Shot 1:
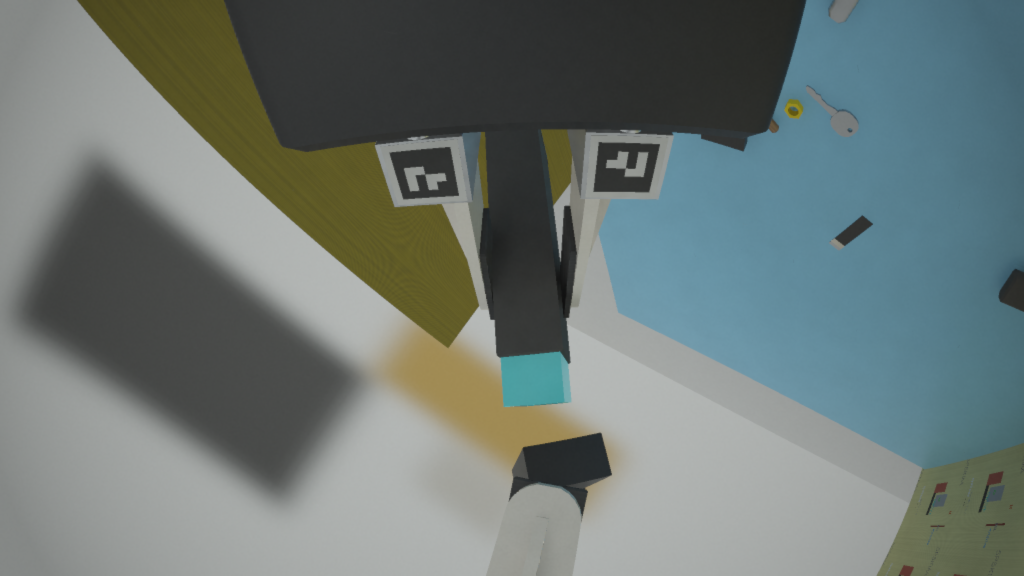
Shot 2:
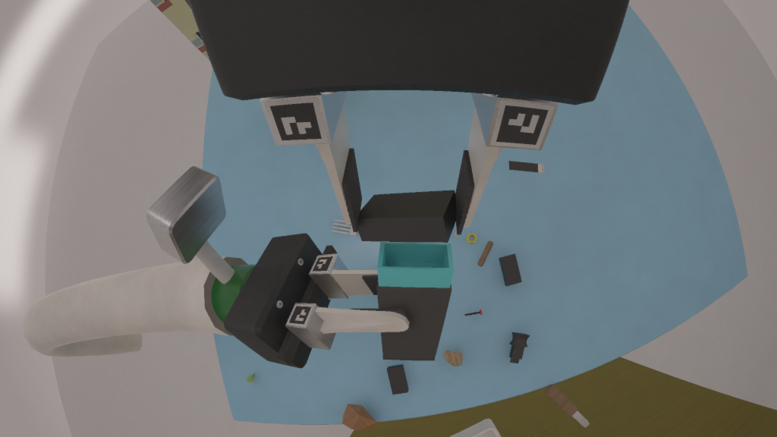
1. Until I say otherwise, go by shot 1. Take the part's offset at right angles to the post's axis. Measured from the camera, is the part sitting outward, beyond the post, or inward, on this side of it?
Inward
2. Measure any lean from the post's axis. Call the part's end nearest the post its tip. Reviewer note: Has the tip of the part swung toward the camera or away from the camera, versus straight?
The tip has swung 16° away from the camera.
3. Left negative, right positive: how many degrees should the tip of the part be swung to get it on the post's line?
8°
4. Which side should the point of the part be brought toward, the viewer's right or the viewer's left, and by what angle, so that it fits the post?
The viewer's right, 8°
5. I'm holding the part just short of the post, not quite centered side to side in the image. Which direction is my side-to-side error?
Rightward.
